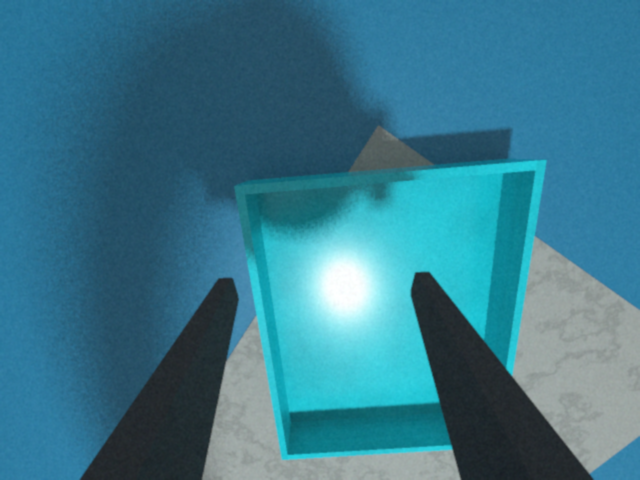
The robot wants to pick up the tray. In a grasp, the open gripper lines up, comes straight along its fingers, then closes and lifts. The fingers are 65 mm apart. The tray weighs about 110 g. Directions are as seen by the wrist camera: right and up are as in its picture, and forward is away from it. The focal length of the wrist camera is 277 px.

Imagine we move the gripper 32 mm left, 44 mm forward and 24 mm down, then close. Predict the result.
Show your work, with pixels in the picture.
Open fingertips: (201, 319) and (323, 315)
Their height above the table: 19 mm
Way in: clear.
The fingers overlap it by 8 mm from their tips.
Width at the pads: 3 mm
Once gripped, the pads press on it head-on.
Weight: about 110 g
Center of mass: (382, 318)
The pads can hold that.
Answer: It's held firmly, and lifts cleanly.

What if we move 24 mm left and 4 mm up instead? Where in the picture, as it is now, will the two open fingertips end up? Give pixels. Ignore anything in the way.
(169, 276) and (346, 270)

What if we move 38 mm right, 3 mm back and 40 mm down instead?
(339, 400) and (521, 396)

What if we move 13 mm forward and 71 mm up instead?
(245, 112) and (401, 106)
